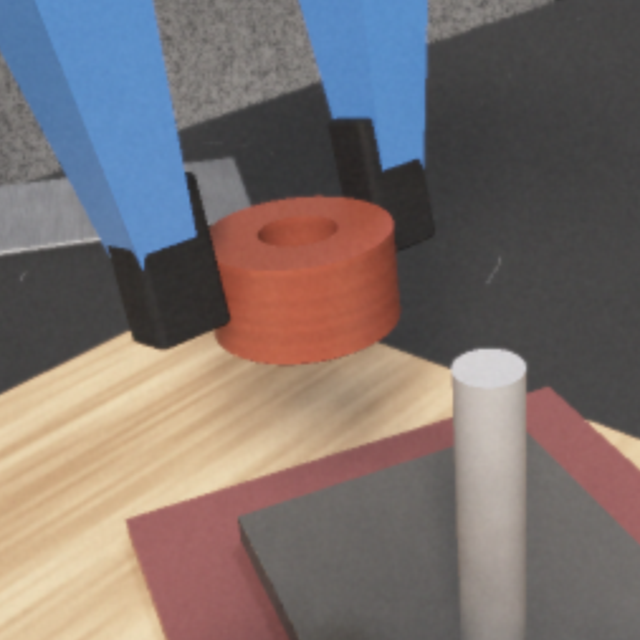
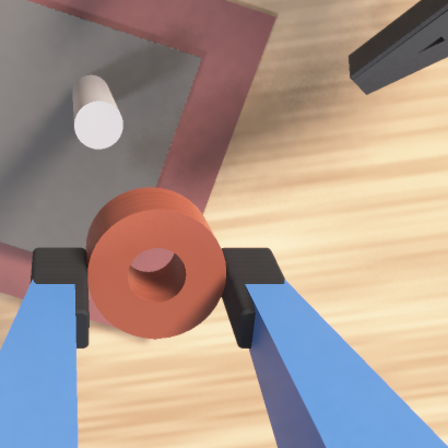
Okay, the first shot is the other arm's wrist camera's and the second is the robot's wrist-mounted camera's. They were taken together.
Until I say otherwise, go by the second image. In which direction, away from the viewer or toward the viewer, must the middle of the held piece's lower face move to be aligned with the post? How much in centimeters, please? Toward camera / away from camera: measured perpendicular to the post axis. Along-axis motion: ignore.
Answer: 2.8 cm toward

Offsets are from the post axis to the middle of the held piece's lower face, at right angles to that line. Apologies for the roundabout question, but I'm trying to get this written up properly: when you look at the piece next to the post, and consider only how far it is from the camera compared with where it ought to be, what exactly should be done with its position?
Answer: Move it closer to the camera

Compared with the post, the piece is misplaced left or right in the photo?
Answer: Right

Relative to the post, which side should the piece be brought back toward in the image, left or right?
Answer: Left

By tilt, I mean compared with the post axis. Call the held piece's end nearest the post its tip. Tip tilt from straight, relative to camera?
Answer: 2.1° toward the camera.

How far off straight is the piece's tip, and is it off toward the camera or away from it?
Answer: 2.1°, toward the camera
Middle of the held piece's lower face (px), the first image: (308, 320)
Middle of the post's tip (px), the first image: (488, 367)
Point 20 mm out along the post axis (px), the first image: (486, 234)
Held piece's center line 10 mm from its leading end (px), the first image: (301, 256)
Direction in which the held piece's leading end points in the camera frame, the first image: [0.04, 0.93, 0.38]
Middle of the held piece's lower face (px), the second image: (148, 247)
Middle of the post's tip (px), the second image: (98, 125)
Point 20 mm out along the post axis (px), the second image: (103, 145)
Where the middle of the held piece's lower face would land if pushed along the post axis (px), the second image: (147, 243)
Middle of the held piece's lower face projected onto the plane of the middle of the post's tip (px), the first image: (309, 333)
